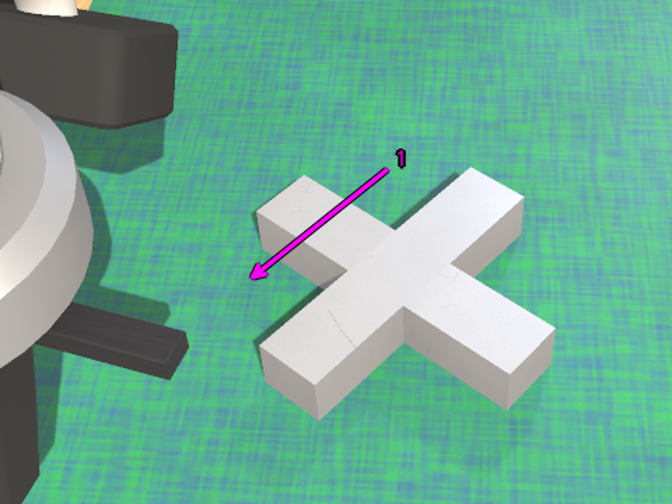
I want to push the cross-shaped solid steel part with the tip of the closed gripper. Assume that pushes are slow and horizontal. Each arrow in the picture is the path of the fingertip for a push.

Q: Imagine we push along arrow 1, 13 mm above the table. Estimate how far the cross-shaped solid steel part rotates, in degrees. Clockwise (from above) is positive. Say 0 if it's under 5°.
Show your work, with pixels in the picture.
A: The push goes from [386, 170] to [253, 276].
In the picture, it goes mostly left.
The center of mass is at [399, 285]. Projected to the push's height, it's at [399, 278].
The push's line passes above the center of mass.
Pushing left, above the center of mass, turns it counterclockwise.
Answer: -41
